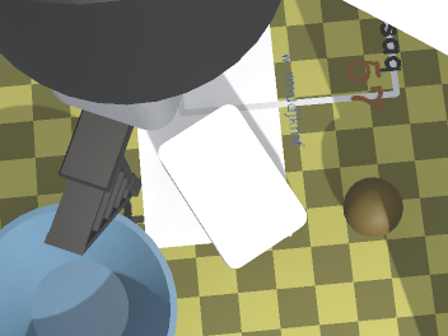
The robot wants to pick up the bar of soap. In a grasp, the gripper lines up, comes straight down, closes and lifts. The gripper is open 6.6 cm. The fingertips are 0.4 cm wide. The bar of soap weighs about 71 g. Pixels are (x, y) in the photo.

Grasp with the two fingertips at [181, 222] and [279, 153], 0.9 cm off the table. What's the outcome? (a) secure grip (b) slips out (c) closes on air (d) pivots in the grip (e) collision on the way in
a
